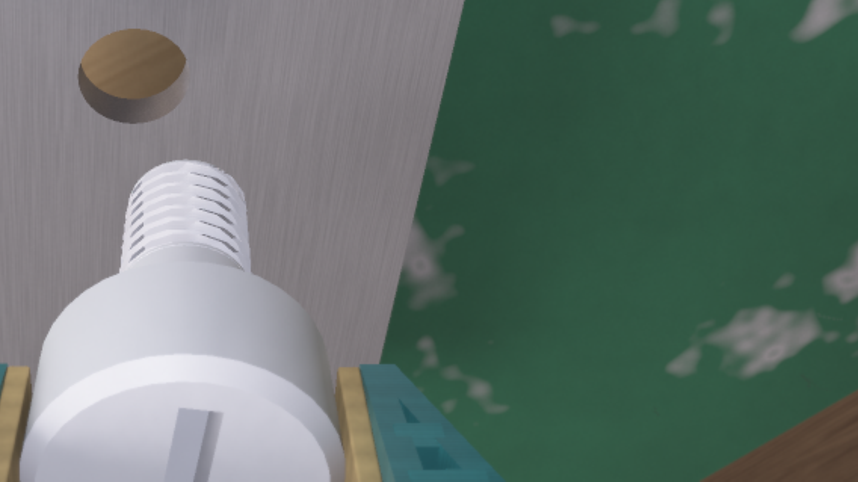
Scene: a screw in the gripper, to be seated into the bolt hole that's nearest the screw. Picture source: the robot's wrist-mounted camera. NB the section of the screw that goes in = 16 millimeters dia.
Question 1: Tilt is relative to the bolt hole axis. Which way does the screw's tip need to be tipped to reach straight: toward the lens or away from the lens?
Toward the lens, by 5°.

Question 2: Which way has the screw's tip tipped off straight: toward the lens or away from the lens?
Away from the lens, by 5°.

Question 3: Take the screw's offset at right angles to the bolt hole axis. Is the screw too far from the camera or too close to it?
Too far from the camera, by 2.4 mm.

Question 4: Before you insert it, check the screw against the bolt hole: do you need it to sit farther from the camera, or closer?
Closer

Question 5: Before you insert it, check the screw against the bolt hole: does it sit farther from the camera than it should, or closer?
Farther

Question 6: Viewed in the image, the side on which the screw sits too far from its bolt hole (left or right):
Right

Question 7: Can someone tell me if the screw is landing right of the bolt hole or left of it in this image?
It's landing right of it.

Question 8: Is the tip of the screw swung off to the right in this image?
Yes.

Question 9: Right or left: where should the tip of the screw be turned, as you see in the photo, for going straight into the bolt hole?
left
